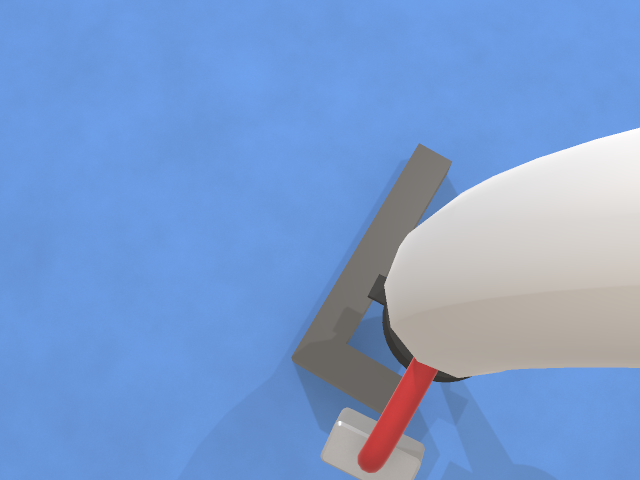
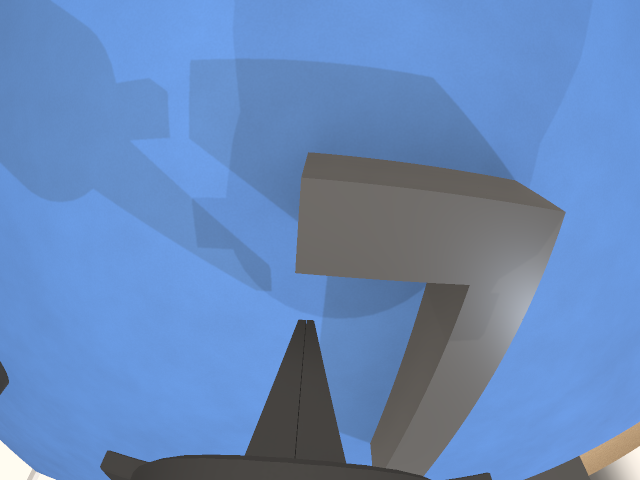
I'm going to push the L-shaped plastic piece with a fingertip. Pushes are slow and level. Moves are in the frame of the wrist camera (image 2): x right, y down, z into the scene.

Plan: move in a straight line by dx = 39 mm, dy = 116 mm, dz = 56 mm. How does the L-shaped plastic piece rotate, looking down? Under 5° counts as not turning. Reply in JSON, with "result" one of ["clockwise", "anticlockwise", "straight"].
{"result": "straight"}

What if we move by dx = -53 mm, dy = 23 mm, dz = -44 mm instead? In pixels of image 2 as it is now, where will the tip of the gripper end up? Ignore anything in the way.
(117, 433)
